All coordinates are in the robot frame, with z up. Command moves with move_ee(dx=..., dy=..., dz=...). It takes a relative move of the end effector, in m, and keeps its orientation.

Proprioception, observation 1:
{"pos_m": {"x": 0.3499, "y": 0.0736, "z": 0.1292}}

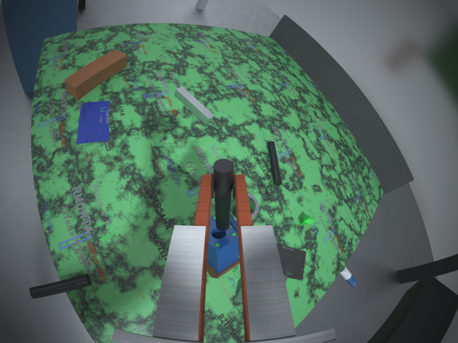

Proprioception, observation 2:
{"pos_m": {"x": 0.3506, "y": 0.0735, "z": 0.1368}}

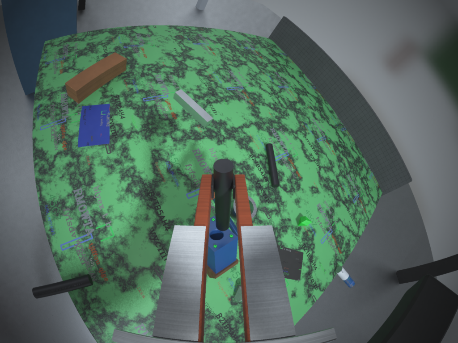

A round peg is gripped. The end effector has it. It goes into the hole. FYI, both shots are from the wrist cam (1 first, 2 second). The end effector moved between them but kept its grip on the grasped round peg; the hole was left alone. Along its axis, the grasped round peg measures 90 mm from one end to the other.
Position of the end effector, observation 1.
{"x": 0.3499, "y": 0.0736, "z": 0.1292}

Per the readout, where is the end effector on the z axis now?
0.1368
